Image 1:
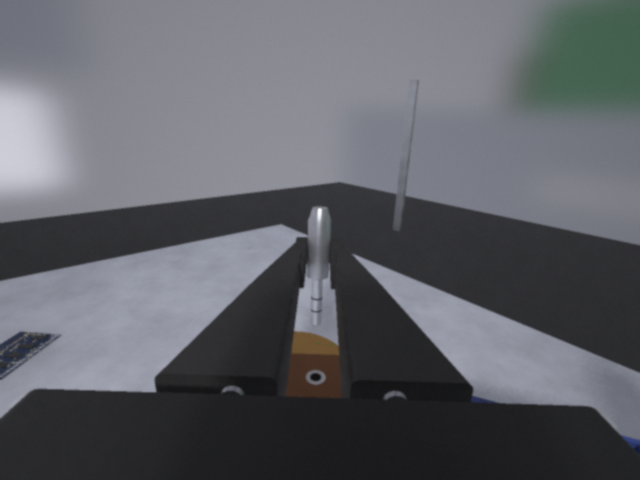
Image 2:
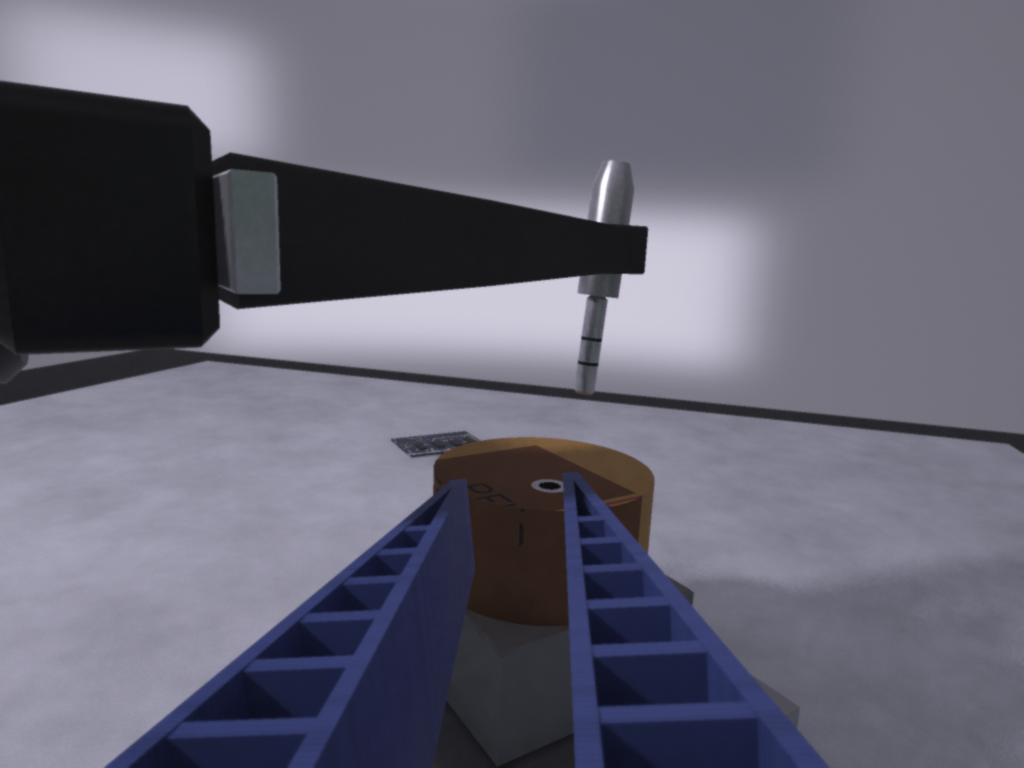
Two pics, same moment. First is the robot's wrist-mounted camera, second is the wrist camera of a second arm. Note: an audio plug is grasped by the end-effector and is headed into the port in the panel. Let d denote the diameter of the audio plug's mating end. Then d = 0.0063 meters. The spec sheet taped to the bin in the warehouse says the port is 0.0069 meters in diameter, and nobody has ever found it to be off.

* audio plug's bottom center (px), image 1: [315, 324]
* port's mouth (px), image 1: [315, 377]
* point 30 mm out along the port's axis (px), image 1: [317, 333]
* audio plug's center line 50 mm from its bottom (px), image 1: [318, 241]
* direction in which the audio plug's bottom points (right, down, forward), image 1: [-0.04, 0.97, 0.25]
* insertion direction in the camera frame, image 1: [-0.03, 0.94, 0.33]
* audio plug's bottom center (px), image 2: [583, 393]
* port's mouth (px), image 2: [549, 485]
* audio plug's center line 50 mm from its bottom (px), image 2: [607, 228]
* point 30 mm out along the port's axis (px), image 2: [555, 390]
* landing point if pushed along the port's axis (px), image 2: [578, 479]
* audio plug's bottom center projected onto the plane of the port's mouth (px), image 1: [314, 363]
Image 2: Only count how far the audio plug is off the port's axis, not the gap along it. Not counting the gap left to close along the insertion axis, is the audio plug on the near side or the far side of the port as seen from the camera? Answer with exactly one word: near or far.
far
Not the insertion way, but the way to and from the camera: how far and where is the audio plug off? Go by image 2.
8.0 mm too far from the camera
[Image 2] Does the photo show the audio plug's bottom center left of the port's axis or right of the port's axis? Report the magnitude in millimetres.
right, 8.7 mm
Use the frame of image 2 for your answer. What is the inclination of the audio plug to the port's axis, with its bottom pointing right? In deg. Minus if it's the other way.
-4
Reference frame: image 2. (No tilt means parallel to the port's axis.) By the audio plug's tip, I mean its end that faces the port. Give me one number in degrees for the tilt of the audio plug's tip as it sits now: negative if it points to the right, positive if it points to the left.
+4°
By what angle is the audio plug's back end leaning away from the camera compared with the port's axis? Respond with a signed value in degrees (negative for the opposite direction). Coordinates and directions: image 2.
3
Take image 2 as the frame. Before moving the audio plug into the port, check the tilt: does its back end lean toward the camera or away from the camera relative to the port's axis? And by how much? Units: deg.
away, 3°
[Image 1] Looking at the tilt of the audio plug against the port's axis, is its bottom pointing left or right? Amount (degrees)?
0°
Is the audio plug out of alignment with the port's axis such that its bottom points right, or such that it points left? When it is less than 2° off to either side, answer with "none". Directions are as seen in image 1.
none
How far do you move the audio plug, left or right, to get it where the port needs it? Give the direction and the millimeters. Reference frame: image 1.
1.0 mm right
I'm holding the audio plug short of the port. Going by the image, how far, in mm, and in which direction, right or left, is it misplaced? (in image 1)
1.0 mm, left
